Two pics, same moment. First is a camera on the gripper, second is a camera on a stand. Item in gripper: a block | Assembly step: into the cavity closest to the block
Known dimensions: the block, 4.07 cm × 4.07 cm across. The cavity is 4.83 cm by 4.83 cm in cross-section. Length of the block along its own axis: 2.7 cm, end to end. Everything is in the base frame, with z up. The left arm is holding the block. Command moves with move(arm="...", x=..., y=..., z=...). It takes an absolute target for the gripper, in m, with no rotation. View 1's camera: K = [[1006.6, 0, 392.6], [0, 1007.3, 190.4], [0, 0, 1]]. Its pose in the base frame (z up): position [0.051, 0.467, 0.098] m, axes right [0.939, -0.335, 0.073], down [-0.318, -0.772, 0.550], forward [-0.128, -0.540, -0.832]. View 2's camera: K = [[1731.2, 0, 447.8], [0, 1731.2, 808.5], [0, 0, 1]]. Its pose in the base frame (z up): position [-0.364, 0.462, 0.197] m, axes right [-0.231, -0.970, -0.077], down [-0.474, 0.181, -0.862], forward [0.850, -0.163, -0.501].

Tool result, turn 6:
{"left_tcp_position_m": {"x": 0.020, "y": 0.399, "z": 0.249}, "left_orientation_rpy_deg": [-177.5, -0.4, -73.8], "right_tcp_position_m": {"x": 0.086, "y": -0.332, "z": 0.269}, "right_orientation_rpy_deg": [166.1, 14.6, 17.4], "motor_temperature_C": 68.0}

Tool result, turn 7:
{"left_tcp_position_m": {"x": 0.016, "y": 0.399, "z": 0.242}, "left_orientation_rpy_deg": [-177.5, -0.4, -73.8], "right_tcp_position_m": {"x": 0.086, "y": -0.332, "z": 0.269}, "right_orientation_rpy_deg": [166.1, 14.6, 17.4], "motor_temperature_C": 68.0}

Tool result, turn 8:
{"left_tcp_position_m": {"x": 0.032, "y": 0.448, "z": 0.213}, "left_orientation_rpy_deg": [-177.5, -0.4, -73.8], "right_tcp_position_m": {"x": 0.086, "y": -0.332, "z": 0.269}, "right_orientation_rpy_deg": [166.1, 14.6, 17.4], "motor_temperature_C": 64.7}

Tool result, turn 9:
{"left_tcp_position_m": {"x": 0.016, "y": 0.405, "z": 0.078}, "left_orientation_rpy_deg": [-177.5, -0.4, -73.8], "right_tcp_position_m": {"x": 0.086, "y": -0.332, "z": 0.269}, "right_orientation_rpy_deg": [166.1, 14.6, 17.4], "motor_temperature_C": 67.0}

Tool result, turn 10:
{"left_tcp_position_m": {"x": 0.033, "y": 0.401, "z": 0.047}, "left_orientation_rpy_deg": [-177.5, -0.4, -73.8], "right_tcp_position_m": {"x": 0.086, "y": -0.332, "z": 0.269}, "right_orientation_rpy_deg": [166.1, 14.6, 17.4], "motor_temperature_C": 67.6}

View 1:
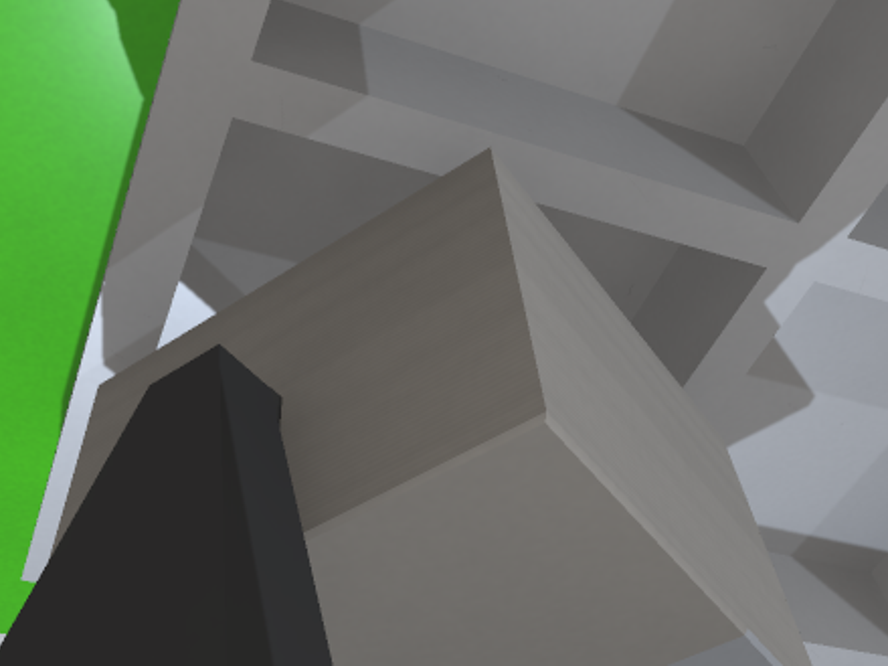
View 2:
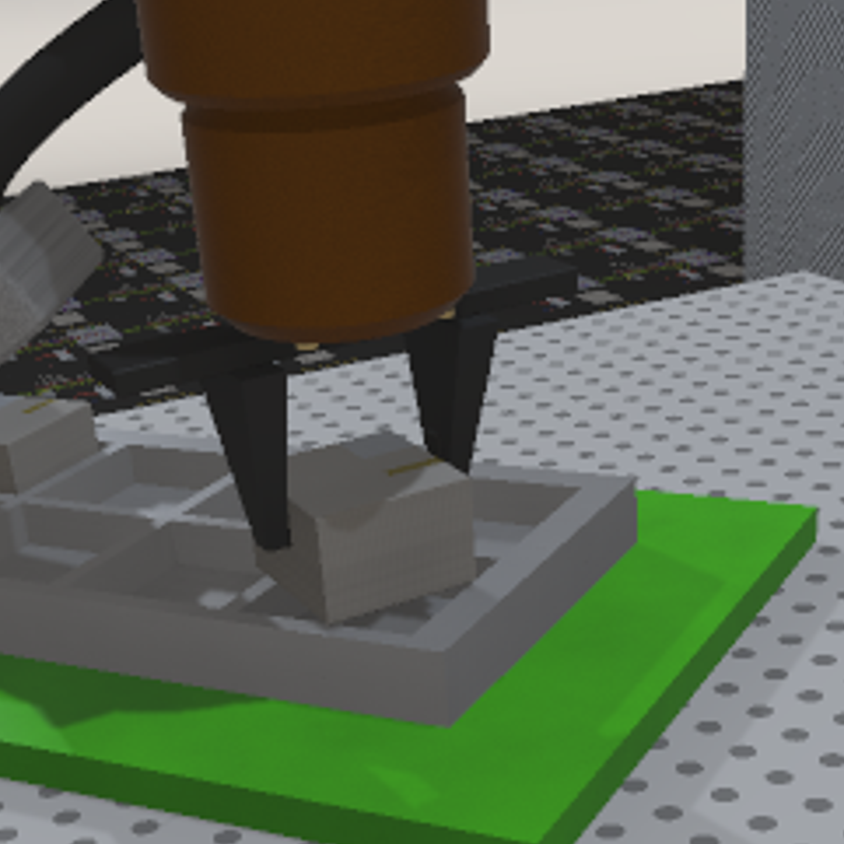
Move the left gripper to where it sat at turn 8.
move(arm="left", x=0.032, y=0.448, z=0.213)

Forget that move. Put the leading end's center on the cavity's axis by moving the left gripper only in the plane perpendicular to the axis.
move(arm="left", x=0.032, y=0.400, z=0.047)
